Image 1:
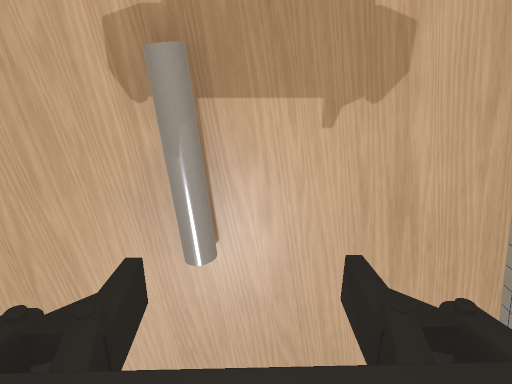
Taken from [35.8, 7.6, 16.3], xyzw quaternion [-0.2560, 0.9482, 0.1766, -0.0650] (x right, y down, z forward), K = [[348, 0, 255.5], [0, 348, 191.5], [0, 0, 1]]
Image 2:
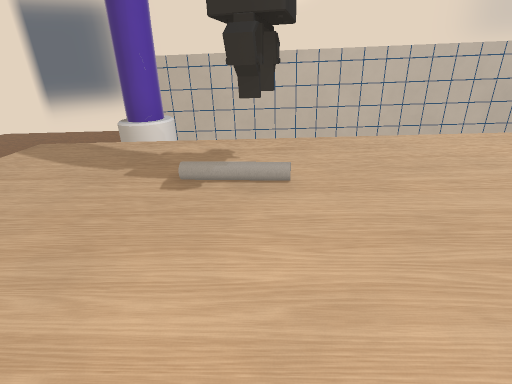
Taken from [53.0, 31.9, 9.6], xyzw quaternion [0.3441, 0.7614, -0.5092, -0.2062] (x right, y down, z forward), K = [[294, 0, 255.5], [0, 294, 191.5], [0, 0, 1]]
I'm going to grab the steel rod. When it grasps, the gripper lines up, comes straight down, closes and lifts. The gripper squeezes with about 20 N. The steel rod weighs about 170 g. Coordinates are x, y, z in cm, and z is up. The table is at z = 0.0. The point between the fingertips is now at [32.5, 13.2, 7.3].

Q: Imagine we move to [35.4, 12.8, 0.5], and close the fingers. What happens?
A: It's held firmly, and lifts cleanly.

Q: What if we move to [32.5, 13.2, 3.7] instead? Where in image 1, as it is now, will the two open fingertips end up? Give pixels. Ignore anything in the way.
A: [168, 227] and [318, 226]

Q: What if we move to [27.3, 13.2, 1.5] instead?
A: [274, 252] and [396, 251]
